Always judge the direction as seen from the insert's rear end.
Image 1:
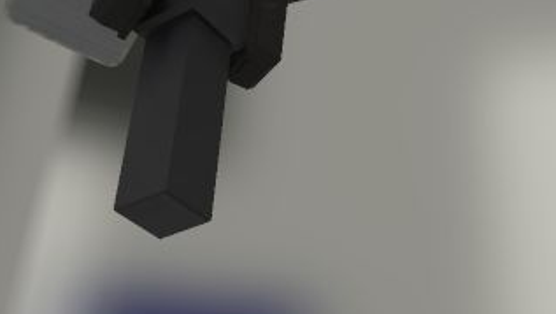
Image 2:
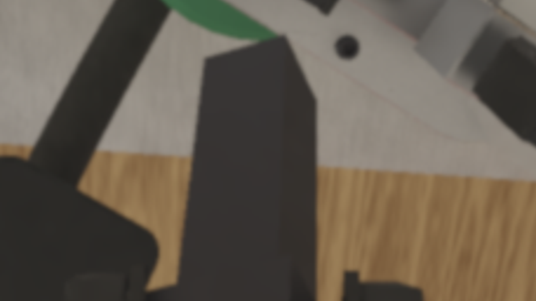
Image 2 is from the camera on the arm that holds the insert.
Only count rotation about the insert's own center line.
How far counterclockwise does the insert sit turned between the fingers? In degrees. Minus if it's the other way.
+22.8
